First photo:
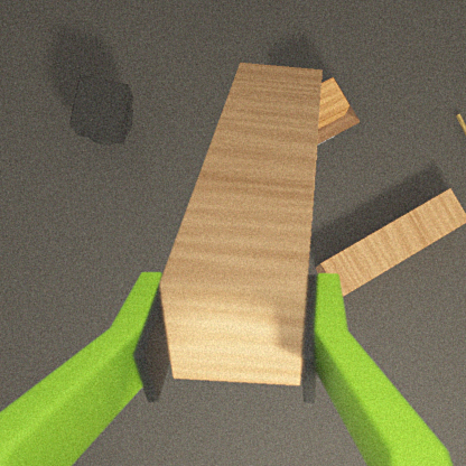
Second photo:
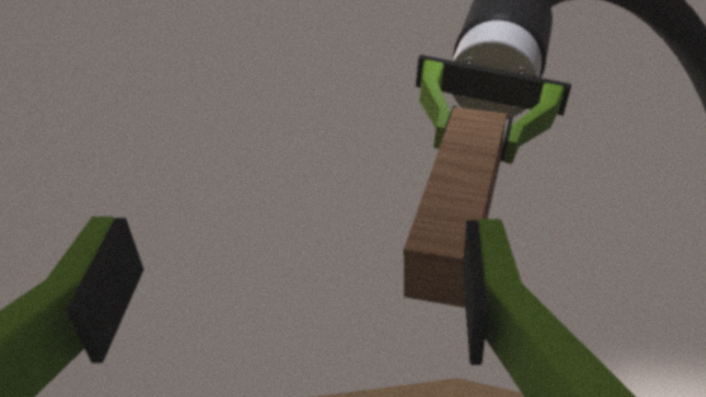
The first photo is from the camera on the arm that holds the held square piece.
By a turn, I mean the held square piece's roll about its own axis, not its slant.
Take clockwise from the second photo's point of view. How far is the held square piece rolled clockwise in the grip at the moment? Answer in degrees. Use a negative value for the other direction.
-4.7
